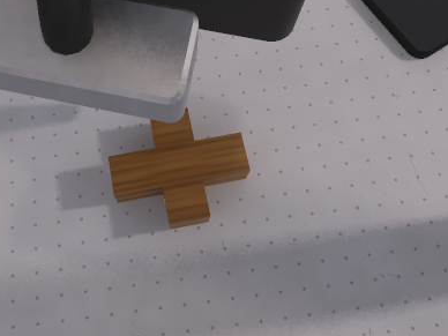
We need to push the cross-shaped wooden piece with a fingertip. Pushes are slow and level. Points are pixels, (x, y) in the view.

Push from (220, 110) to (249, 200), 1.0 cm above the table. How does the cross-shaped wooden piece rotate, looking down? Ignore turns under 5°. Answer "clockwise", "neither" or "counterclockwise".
clockwise
